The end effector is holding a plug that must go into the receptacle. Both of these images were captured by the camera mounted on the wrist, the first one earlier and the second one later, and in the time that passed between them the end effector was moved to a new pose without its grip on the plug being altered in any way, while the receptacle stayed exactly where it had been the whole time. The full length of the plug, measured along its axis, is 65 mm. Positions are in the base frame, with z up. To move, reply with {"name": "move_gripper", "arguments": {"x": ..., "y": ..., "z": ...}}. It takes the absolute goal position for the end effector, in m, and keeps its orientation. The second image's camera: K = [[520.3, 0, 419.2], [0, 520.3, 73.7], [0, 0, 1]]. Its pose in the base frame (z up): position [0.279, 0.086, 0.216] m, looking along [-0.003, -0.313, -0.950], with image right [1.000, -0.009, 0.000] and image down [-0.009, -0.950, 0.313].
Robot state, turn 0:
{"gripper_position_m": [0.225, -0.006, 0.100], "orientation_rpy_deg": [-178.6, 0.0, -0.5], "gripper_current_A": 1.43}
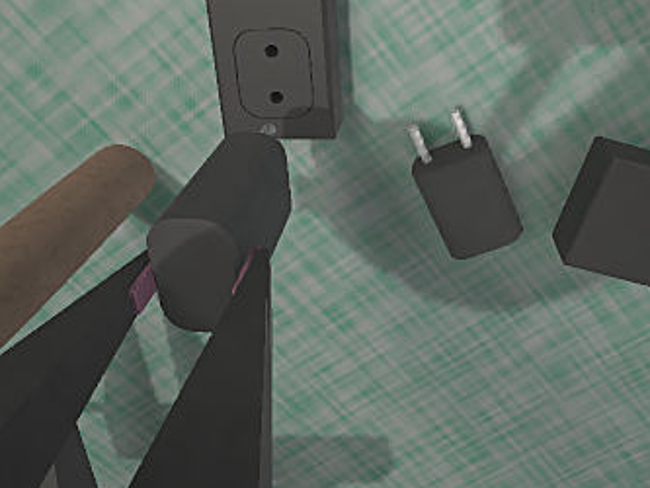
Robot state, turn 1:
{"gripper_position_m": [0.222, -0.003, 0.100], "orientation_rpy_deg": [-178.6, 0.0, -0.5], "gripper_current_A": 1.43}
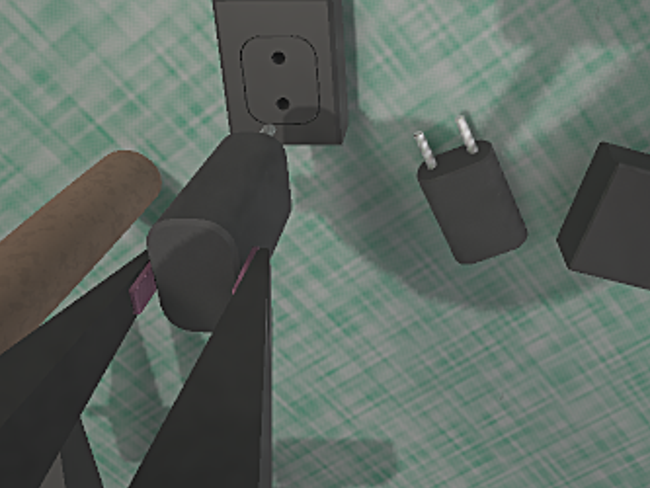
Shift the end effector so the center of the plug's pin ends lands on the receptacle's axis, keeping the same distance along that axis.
{"name": "move_gripper", "arguments": {"x": 0.221, "y": 0.017, "z": 0.100}}
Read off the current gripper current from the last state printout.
1.43 A
